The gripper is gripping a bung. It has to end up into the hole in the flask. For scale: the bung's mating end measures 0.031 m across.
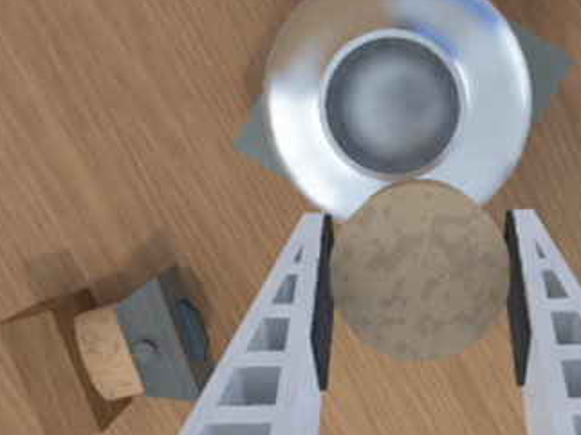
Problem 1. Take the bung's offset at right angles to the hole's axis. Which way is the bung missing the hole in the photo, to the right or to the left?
It's missing it to the right.
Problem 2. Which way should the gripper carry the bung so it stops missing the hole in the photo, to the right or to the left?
It should carry it to the left.
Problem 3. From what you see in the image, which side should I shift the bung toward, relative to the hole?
The left
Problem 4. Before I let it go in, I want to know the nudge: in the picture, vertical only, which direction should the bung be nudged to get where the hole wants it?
Up
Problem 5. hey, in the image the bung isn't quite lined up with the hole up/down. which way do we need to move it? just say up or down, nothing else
up
